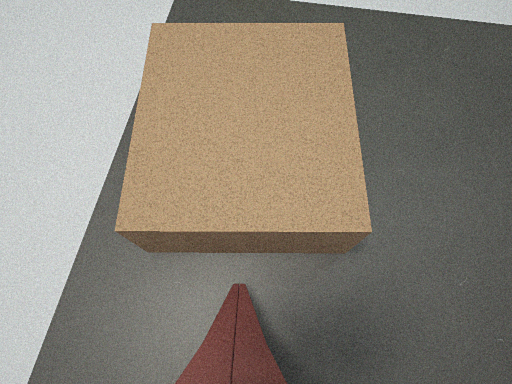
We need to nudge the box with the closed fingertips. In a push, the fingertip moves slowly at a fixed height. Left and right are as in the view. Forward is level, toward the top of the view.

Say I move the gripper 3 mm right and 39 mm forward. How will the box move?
It slides along with almost no turn.
